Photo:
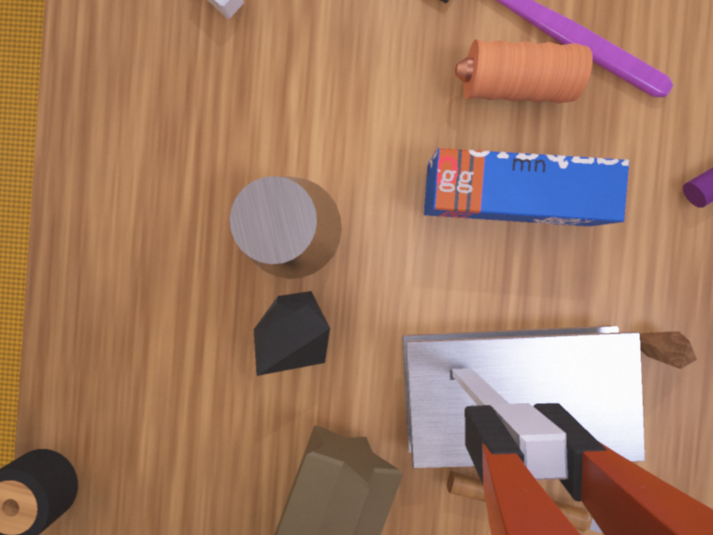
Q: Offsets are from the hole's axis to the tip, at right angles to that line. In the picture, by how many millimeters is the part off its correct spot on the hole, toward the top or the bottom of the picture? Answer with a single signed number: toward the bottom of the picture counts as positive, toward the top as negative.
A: -1.6 mm
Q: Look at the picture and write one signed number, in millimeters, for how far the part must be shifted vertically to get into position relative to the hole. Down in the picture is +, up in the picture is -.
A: +1.6 mm
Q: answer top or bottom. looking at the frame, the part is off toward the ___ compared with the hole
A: top
